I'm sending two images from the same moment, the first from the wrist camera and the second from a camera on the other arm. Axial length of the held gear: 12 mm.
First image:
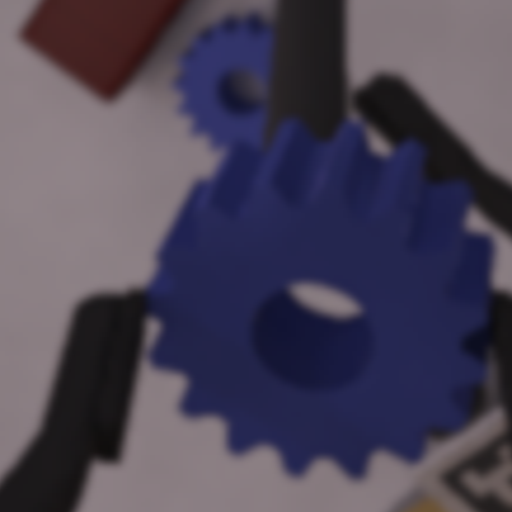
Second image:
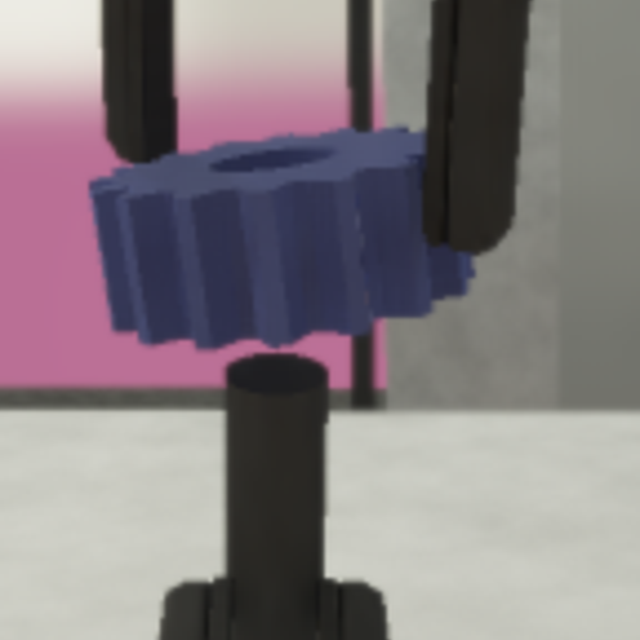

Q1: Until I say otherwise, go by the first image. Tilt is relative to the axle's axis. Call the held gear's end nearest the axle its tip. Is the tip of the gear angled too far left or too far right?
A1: Too far right
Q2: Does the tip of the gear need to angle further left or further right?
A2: Further left
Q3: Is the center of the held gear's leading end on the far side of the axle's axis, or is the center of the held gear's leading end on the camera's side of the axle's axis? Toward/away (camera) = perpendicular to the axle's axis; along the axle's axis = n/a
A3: Far side
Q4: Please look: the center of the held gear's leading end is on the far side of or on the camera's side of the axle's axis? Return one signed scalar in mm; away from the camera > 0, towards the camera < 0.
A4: 2
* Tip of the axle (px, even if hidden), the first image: x=304, y=202
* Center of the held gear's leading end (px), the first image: x=335, y=265
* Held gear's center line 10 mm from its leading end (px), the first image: x=315, y=328
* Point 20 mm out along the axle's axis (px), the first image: x=300, y=324
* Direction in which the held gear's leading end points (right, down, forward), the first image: [0.15, -0.41, 0.90]
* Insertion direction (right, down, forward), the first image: [-0.03, -0.41, 0.91]
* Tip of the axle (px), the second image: x=276, y=372
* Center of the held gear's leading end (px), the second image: x=291, y=295
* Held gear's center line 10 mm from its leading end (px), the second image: x=276, y=177
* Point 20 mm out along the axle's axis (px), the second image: x=278, y=152
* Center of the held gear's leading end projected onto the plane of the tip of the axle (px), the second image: x=290, y=388
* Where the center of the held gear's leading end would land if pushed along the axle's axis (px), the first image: x=335, y=216
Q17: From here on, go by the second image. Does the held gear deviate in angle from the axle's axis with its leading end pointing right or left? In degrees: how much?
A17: 8° right
